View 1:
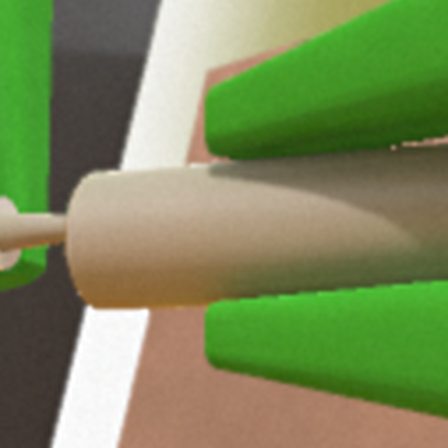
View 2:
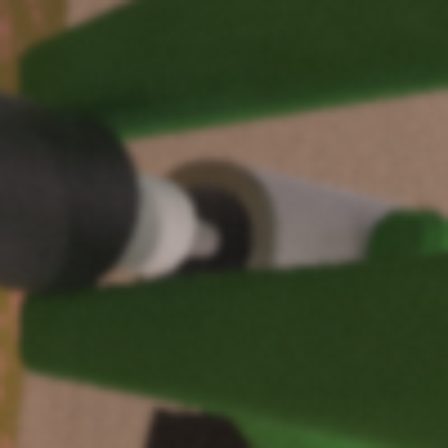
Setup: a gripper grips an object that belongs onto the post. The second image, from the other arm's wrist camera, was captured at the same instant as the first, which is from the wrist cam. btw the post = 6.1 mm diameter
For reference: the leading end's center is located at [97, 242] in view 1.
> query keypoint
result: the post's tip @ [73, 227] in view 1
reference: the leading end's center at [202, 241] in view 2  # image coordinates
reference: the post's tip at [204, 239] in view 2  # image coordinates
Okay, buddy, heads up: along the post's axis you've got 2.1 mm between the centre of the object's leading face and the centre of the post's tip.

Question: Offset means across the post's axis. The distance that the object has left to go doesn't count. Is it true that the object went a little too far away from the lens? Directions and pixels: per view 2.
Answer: Yes

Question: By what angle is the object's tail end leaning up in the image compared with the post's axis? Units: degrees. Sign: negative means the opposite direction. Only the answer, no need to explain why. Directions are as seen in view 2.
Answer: +1

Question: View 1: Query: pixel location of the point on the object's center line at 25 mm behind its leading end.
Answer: [413, 222]

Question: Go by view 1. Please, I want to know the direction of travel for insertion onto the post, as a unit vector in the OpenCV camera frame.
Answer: [-0.85, -0.03, 0.53]

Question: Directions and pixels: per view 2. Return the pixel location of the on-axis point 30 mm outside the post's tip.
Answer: [407, 287]

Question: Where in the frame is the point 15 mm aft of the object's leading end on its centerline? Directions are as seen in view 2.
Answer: [309, 262]

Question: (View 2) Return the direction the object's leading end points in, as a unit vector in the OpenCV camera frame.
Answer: [-0.59, 0.01, -0.81]

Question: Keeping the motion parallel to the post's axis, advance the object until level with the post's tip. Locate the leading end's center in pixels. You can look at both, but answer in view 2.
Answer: [186, 237]

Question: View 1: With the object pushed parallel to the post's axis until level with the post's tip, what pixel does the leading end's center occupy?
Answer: [74, 244]
